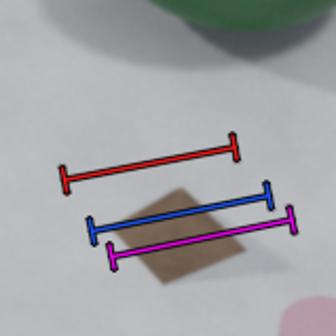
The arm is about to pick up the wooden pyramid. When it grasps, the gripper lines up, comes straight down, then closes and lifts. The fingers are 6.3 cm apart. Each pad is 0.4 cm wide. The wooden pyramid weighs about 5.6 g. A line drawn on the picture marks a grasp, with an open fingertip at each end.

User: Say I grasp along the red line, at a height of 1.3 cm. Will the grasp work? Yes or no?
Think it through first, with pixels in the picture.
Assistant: Open fingertips: [64, 179] and [234, 147]
Way in: clear.
Between the pads: nothing. They close 1.6 cm to the side of it.
Answer: No
